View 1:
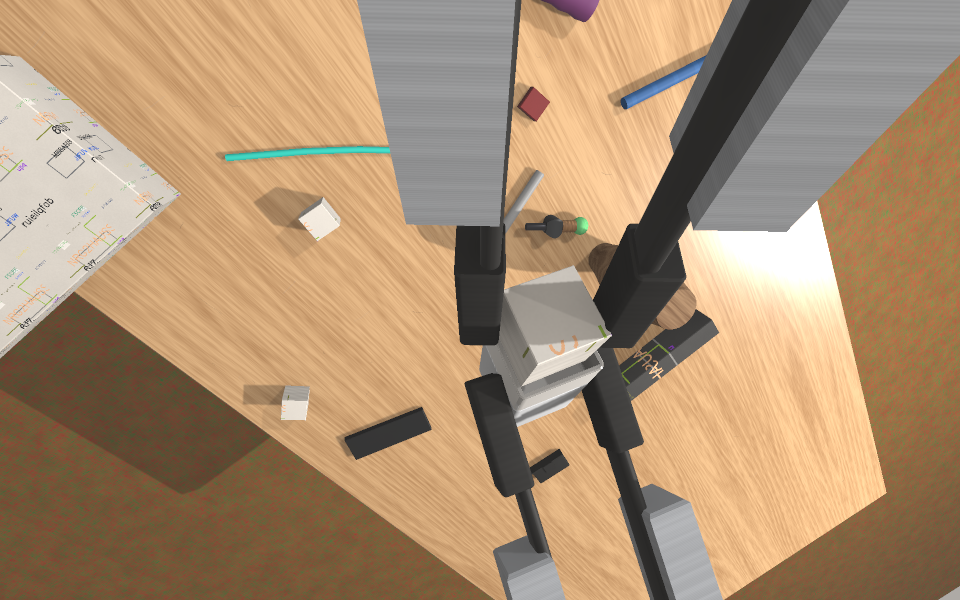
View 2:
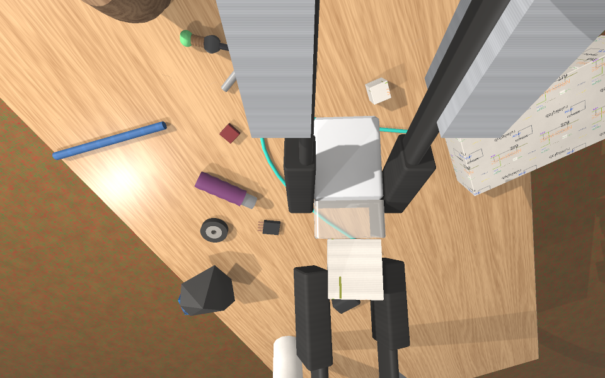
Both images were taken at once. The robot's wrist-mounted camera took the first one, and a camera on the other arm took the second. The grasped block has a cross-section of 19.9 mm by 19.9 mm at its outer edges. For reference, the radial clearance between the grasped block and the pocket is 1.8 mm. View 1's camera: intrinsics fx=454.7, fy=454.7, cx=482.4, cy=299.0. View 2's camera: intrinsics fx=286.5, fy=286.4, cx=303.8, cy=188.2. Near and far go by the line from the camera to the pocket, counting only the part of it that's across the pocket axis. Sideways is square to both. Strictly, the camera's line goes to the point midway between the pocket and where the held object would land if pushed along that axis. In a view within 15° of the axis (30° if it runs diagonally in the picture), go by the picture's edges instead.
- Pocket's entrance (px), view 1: (544, 341)
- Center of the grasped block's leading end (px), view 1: (537, 341)
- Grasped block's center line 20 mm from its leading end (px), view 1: (554, 315)
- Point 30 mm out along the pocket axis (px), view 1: (567, 293)
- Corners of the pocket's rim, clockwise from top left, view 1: (490, 319), (562, 294), (600, 364), (523, 394)
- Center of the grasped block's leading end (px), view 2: (351, 239)
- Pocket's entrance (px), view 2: (346, 237)
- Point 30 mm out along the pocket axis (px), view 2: (349, 314)
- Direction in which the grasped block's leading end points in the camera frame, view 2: [0.01, -0.98, 0.20]
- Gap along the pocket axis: 1 mm
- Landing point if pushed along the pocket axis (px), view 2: (351, 237)
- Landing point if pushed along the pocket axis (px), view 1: (537, 342)
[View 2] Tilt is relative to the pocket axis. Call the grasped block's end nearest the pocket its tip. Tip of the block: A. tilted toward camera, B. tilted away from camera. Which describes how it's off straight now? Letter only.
B
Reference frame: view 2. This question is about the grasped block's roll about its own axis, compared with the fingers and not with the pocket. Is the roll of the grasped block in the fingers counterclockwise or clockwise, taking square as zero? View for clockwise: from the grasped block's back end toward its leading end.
Counterclockwise
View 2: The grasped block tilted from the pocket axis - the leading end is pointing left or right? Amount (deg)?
Right, 1°
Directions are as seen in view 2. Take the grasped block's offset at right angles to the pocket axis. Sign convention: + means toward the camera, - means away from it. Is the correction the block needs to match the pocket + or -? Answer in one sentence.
The correction is +.
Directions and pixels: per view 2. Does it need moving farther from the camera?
No.
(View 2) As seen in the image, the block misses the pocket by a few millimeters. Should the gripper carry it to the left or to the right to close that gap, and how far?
To the left, 2 mm
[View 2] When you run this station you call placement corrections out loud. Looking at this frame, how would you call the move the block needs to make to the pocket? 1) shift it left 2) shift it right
1
